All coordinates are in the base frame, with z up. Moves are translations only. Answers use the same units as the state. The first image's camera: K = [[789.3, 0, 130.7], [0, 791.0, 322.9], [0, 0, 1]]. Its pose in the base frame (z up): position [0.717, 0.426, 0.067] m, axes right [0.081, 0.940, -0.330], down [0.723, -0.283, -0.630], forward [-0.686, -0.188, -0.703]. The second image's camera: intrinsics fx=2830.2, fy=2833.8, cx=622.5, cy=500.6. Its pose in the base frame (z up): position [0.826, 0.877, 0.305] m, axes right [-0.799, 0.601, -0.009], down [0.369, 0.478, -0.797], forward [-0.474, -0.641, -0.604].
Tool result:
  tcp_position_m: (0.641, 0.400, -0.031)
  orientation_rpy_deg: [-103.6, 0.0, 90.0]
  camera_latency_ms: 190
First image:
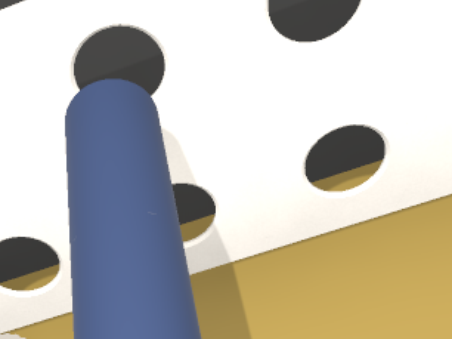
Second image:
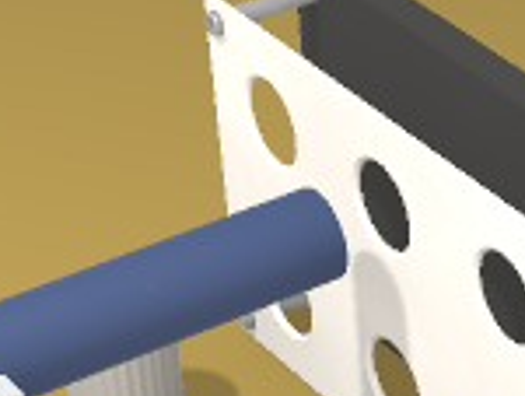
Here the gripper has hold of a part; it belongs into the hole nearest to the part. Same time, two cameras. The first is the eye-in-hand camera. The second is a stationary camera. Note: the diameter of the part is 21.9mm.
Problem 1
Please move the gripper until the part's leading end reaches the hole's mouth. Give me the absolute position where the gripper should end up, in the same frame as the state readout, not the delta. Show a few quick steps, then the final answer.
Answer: Now at (0.641, 0.400, -0.031)
Move by (-0.013, 0.004, 0.004)
x: 0.641 - 0.013 = 0.628
y: 0.400 + 0.004 = 0.404
z: -0.031 + 0.004 = -0.027
So: (0.628, 0.404, -0.027)
